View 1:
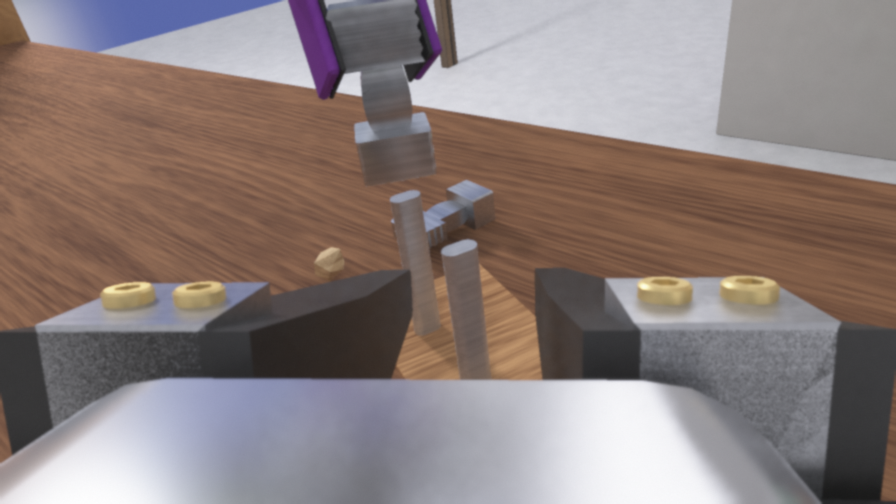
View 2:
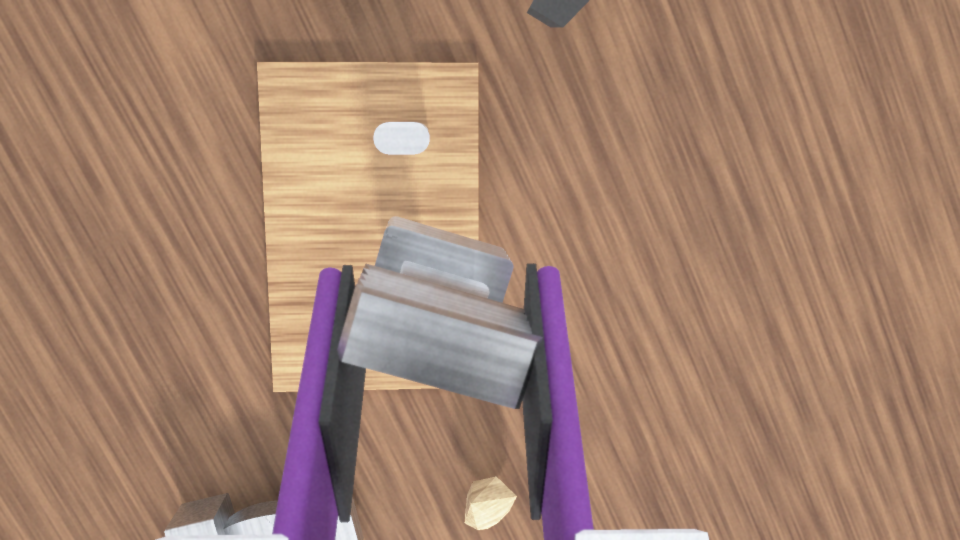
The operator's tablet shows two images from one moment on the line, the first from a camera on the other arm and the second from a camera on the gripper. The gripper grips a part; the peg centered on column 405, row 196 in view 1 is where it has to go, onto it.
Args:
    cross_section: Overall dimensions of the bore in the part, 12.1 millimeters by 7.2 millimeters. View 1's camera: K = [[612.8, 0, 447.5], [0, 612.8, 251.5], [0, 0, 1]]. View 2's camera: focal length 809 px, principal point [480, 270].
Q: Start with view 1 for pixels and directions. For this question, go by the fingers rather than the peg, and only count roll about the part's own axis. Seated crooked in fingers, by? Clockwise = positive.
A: +17°
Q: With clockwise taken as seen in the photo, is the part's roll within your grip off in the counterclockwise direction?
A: No
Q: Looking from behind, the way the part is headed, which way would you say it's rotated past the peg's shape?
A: Clockwise.
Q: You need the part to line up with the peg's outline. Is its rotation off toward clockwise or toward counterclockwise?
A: It's off toward clockwise.
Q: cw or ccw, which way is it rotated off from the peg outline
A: cw
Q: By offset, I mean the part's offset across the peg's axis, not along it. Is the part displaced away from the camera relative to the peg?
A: No
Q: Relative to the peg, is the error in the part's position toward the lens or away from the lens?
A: Toward the lens
